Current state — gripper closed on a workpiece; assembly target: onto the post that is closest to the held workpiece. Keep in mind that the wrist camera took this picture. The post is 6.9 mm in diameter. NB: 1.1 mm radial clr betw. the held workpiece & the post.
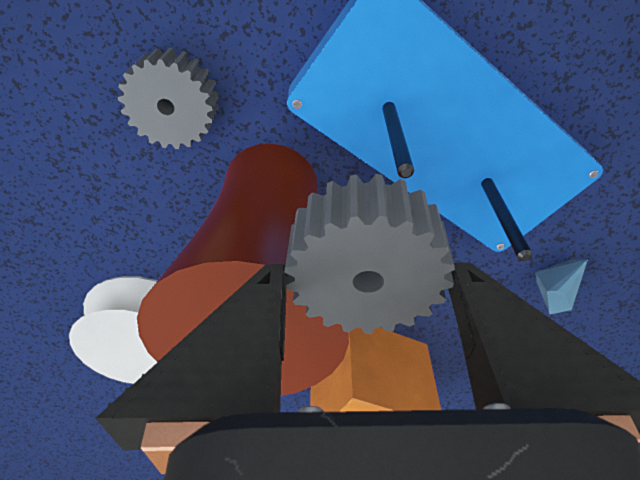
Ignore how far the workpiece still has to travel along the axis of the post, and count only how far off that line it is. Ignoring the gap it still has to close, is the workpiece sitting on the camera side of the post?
Yes

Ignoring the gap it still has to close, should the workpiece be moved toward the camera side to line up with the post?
No

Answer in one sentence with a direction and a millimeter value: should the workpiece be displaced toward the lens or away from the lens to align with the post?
It should be displaced 8 mm away from the lens.

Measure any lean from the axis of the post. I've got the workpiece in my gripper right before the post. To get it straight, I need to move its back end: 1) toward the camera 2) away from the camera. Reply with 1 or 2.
1

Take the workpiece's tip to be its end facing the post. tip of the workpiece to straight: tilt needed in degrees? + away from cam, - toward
+1.8°

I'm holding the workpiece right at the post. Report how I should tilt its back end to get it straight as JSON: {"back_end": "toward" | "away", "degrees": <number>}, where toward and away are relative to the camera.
{"back_end": "toward", "degrees": 1.8}

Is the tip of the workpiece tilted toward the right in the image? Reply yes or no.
yes

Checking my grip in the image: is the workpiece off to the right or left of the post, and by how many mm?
Left, 18 mm
